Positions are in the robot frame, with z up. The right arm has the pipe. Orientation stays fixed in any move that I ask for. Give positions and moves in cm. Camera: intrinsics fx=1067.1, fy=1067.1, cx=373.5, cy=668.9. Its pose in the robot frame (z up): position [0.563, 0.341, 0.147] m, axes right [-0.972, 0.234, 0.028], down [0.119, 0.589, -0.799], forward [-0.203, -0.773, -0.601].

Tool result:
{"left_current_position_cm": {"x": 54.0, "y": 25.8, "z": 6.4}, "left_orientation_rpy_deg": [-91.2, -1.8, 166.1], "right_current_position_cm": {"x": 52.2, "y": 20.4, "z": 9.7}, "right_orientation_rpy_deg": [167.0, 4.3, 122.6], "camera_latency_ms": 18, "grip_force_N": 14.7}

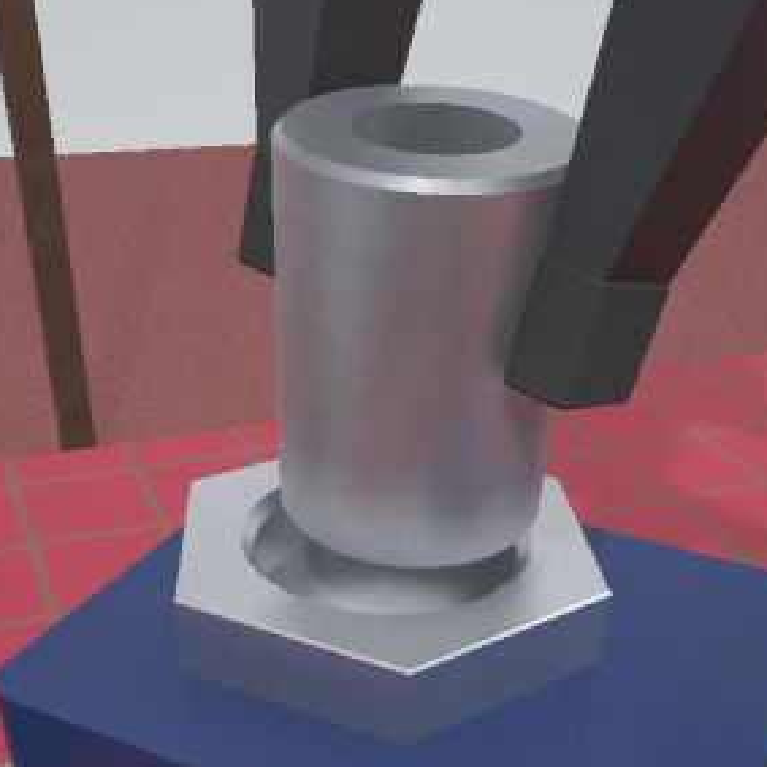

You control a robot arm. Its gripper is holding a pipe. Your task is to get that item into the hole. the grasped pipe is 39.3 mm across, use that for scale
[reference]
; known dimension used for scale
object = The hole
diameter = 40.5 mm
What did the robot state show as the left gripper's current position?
{"x": 54.0, "y": 25.8, "z": 6.4}
